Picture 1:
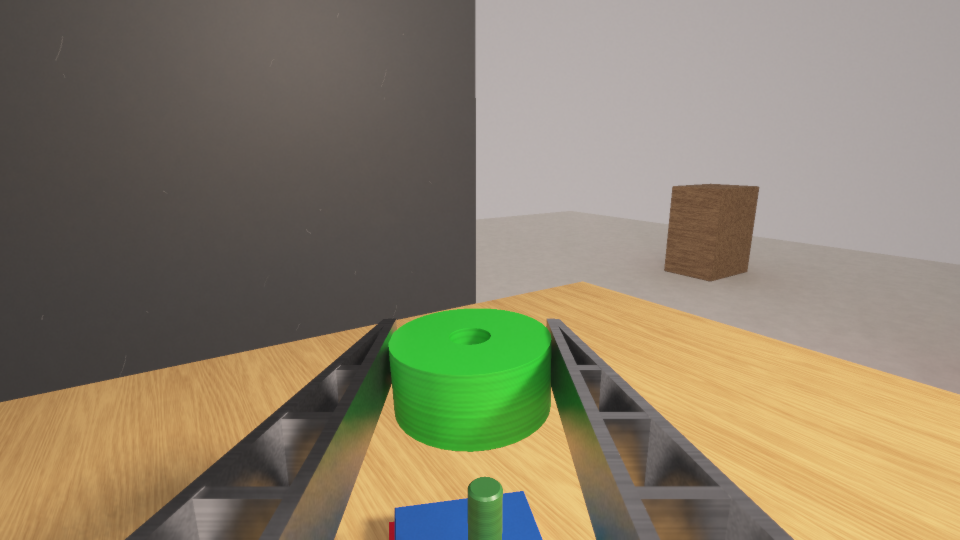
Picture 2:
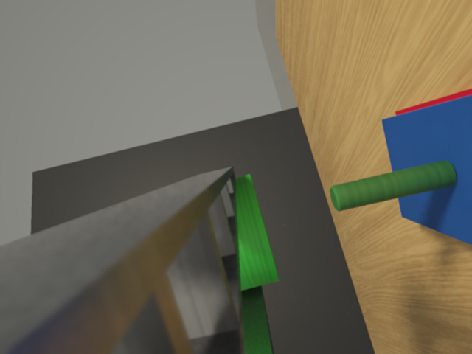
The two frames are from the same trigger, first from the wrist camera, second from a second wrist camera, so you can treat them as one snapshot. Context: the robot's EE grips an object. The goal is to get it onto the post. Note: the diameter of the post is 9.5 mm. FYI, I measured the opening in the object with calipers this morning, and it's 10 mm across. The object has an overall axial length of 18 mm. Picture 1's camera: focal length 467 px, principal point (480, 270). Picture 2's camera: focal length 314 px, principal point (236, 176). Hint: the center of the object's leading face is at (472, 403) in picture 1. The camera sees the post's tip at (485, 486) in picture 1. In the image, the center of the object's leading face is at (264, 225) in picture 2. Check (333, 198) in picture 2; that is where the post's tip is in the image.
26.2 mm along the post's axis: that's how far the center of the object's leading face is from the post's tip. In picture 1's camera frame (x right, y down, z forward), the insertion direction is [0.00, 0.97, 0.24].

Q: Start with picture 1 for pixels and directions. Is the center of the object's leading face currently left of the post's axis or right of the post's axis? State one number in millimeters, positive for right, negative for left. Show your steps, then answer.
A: Leading end at (472, 403), post at (485, 486)
Gap along the axis ≈ 26.2 mm
Pushed straight on, it lands at (473, 492)
Its miss has a component of 12.1 px left
Scale that way ≈ 3.76 px/mm
Offset = 12.1 / 3.76 = 3.2 mm
Final answer: -3.2
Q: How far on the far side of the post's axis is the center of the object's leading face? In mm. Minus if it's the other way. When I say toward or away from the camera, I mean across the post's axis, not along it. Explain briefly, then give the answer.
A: Picture 1: leading end at (472, 403), post at (485, 486)
Picture 2: leading end at (264, 225), post at (333, 198)
Let g be the gap along the axis, d the offset away from picture 1's camera, and s the offset to the right in picture 1
s ≈ -3.2 mm
In picture 1 it looks 18.9 mm out along the axis: 0.78 g + 0.63 d + 0.01 s = 18.9
In picture 2 it looks 25.4 mm out along the axis: 0.98 g + 0.2 d - 0.08 s = 25.4
Solving: g = 26.1 mm, d = -2.3 mm
Final answer: -2.3
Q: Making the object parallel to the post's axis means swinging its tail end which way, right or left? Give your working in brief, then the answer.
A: Leading end at (472, 403)
10 mm back along its center line: (471, 366)
If it were straight, that would be at (472, 366)
The difference has a component of 1.3 px left
At about 4.09 px/mm, that's 1.3 / 4.09 = 0.3 mm
Its tail end leans asin(0.3 / 10) = 2° that way, so its leading end points right
Final answer: Right
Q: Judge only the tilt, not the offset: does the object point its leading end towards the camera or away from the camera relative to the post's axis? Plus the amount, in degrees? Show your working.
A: If it were straight, the object would be seen about 60° from end-on
It's seen about 59° from end-on
Its tail end leans 60 - 59 = 1° towards the camera, so its leading end points away from the camera
Final answer: 1° away
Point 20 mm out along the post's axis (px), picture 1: (485, 420)
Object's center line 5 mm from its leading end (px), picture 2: (251, 229)
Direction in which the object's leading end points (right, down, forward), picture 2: [0.96, -0.26, -0.04]
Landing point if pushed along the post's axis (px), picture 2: (336, 209)
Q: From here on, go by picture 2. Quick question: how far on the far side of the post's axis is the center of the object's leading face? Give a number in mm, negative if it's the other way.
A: -0.9
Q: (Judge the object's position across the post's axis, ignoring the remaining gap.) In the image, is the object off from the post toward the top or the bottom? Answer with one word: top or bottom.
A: bottom
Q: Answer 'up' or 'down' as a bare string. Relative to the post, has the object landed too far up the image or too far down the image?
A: down
